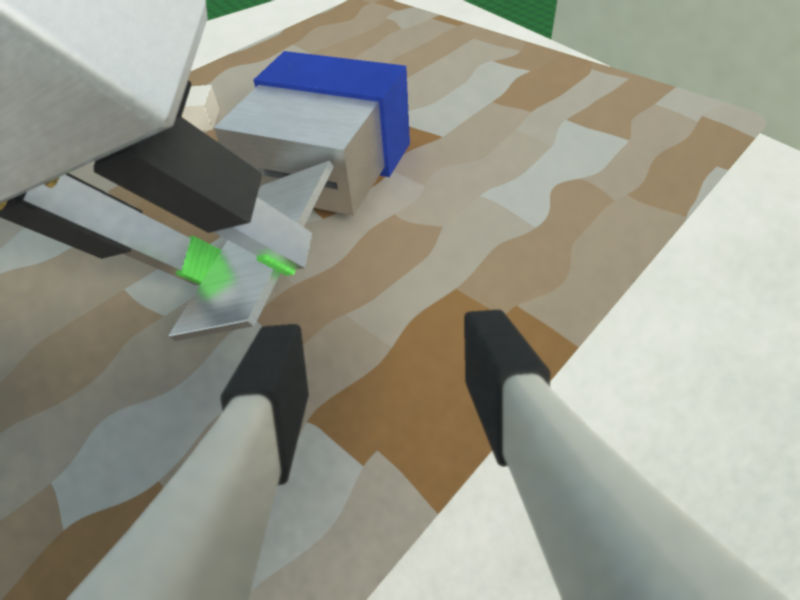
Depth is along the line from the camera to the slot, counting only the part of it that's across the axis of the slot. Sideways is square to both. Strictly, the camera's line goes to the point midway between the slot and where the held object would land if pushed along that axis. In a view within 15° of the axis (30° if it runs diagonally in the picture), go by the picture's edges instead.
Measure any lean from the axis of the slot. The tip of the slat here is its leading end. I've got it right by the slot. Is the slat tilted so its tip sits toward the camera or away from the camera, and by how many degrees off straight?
Tip away from the camera, 5°
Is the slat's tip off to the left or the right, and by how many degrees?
The left, 6°
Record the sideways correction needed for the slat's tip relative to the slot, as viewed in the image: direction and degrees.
Right, 6°
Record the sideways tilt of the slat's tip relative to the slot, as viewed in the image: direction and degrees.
Left, 6°
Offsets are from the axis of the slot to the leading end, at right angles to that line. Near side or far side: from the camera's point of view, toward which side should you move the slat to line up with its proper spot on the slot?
Far side
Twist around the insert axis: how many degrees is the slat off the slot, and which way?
26°, counterclockwise
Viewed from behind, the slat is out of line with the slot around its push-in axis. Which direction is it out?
Counterclockwise
